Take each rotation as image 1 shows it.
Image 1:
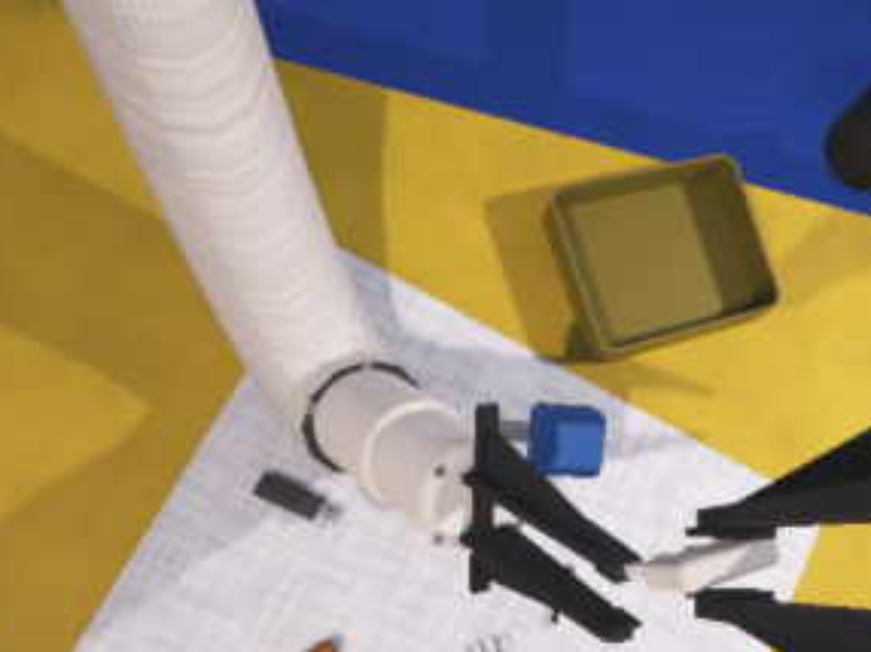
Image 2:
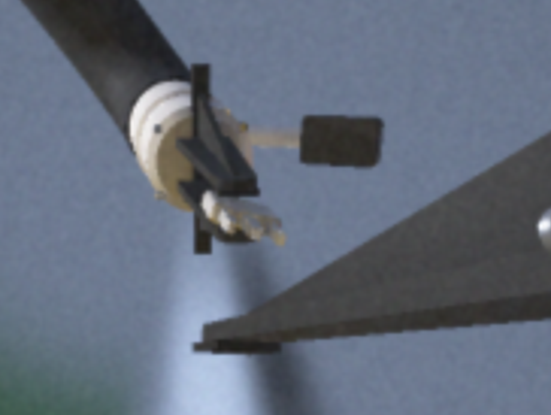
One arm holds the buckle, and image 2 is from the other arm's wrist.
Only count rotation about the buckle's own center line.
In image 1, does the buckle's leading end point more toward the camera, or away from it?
away
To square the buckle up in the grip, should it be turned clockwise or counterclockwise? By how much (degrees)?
clockwise, 17°
